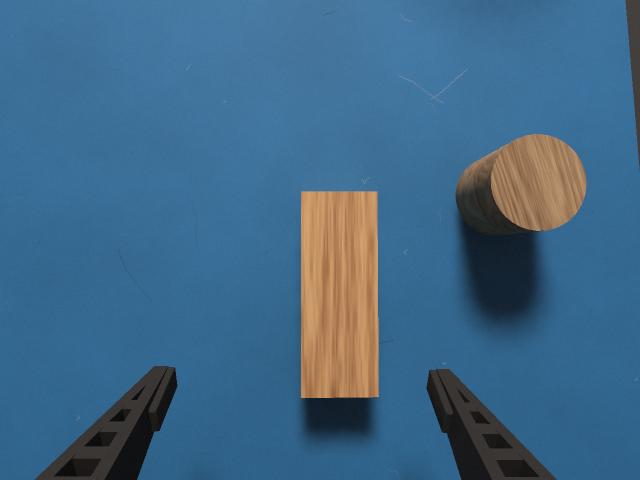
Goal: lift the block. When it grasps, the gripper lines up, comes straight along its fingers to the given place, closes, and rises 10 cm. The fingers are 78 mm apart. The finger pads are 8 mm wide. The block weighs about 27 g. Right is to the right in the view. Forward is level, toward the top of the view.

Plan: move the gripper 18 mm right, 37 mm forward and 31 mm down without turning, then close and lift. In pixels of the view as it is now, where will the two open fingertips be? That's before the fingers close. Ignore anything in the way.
[249, 256] and [449, 260]

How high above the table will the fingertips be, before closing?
16 mm

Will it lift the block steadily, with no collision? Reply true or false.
true
